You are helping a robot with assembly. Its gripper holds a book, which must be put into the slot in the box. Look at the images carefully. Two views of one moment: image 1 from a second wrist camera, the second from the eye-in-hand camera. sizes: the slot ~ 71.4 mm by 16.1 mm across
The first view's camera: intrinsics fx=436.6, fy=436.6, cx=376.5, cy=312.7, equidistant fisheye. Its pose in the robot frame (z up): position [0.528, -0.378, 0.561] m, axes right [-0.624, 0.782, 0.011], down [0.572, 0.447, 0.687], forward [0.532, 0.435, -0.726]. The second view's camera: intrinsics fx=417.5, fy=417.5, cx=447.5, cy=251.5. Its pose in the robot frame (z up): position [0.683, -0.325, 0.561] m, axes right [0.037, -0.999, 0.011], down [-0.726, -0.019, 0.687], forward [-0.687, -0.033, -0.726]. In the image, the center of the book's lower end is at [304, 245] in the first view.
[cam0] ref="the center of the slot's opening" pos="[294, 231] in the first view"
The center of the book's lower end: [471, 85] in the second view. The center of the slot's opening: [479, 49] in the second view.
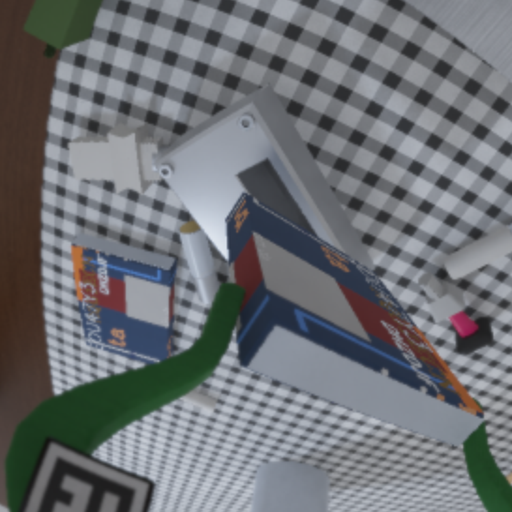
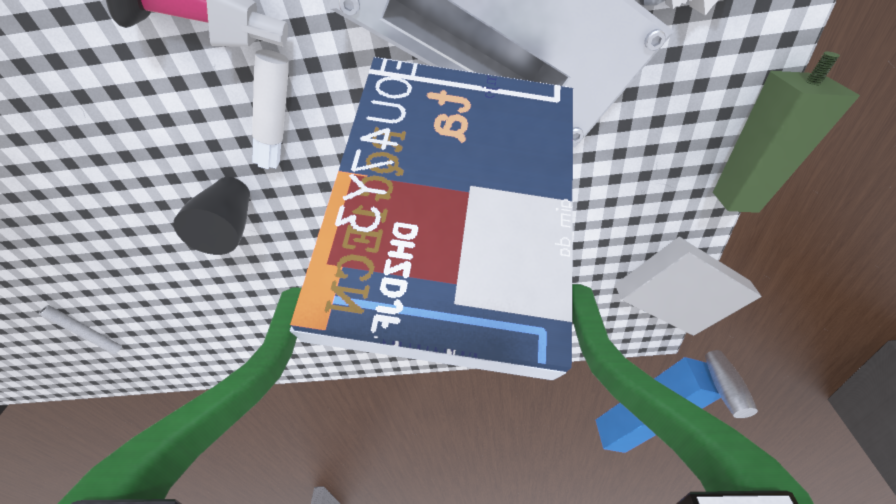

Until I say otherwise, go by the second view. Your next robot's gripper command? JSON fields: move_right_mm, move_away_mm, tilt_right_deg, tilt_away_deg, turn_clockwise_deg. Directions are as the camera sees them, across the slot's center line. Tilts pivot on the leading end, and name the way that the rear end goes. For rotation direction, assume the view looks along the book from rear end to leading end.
{"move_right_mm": 5.0, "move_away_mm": -5.7, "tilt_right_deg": 12, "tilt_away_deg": -18, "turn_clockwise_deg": 24}
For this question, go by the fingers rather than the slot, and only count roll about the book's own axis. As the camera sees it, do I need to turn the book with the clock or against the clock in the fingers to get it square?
against
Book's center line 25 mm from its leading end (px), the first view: [317, 271]
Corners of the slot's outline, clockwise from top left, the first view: [236, 175], [267, 159], [345, 281], [317, 292]
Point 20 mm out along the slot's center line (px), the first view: [287, 257]
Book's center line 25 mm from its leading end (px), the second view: [463, 139]
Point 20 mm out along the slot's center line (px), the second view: [483, 69]
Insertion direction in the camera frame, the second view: [-0.01, -0.69, 0.73]
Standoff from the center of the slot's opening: 16 mm
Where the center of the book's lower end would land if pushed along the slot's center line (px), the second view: [469, 68]
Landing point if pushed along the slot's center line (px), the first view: [308, 225]
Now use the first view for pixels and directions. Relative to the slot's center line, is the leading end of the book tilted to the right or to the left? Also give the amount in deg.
Left, 15°
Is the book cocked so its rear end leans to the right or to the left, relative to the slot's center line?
Right
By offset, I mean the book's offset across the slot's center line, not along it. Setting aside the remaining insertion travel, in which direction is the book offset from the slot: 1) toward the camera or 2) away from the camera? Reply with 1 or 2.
1
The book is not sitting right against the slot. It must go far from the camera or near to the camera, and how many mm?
Far from the camera, by 5 mm.
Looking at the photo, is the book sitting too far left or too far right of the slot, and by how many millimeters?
Too far right, 6 mm
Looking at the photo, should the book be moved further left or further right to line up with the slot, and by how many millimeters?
Further left, 6 mm
